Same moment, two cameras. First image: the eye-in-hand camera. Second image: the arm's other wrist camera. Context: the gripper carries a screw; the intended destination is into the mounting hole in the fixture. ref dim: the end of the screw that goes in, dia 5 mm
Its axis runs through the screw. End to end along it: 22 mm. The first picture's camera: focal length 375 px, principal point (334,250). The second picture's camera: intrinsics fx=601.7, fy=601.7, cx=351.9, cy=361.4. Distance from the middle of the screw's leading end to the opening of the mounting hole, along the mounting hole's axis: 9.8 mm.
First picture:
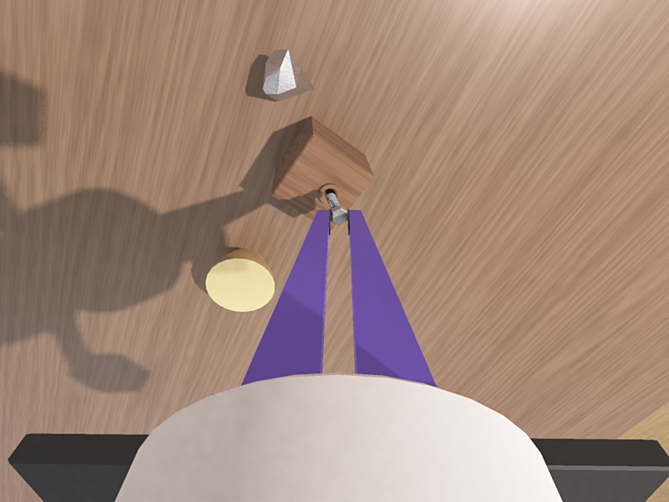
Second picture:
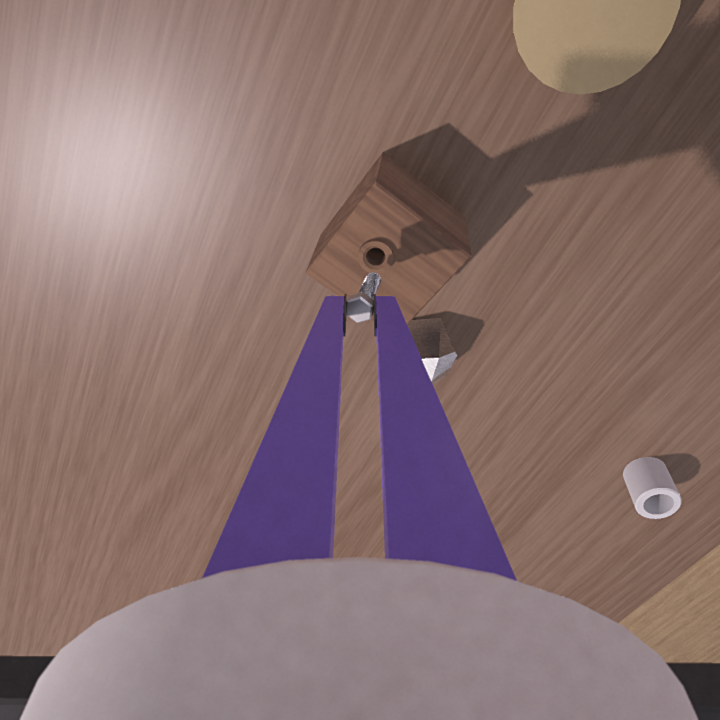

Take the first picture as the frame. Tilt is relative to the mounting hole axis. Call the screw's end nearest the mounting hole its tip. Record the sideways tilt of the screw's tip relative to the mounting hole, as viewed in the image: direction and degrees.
Left, 7°
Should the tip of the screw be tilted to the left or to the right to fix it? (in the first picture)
The tip should be tilted to the right.
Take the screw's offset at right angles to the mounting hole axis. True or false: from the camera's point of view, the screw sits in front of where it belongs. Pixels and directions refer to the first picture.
True
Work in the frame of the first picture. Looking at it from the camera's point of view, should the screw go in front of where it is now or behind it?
behind
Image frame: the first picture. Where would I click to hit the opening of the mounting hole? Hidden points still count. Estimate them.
(329,194)
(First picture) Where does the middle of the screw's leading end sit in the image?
(330,197)
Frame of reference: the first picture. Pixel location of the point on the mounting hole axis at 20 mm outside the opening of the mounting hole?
(332,211)
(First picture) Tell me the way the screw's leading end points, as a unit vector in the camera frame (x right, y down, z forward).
[-0.21, -0.54, 0.82]
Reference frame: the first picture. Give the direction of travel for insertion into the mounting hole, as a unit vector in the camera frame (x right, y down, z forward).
[-0.08, -0.55, 0.83]
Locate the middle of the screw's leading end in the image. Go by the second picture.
(373,279)
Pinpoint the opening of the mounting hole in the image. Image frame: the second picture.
(375,257)
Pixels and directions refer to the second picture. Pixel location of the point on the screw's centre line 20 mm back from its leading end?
(360,307)
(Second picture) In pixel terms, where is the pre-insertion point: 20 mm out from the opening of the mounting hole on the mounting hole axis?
(370,284)
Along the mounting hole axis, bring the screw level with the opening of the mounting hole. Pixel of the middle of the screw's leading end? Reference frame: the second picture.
(375,266)
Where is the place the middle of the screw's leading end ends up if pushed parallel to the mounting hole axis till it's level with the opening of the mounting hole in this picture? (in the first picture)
(329,189)
